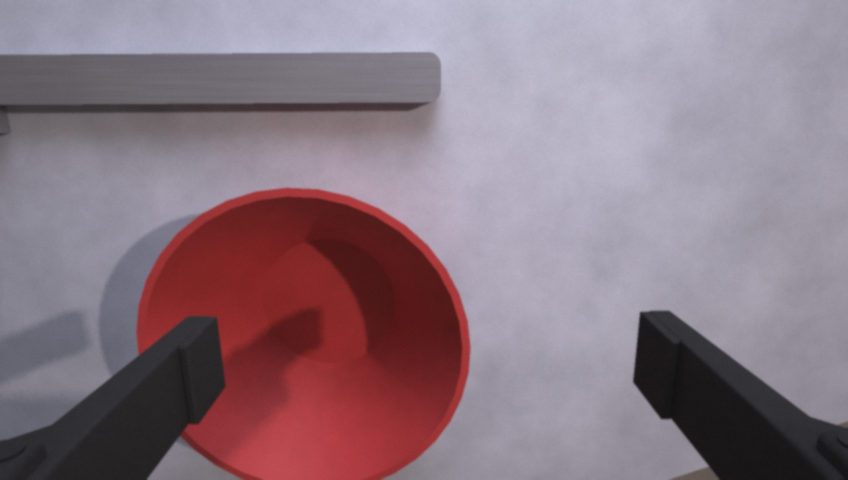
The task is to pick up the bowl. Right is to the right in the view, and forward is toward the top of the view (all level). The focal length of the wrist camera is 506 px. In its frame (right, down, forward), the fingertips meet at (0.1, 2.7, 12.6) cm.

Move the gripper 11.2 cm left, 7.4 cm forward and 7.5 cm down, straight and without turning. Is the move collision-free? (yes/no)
yes

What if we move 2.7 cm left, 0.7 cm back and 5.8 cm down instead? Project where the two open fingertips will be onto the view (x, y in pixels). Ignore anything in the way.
(212, 295) and (495, 291)

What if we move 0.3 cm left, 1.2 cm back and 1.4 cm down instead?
(234, 366) and (600, 362)

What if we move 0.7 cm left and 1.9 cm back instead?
(203, 419) and (601, 414)

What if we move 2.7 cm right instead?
(328, 351) and (742, 347)
